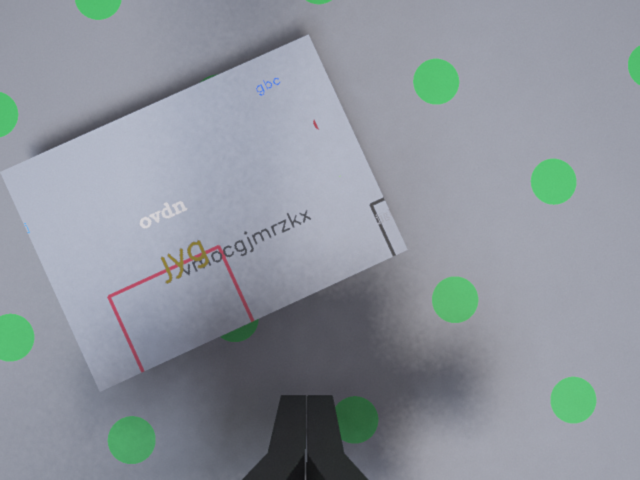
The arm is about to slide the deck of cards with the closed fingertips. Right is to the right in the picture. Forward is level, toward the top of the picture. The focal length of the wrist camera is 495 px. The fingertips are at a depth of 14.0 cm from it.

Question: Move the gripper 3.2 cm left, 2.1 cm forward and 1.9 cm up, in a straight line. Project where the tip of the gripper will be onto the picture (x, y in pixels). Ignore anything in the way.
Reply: (173, 367)

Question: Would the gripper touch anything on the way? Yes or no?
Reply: No
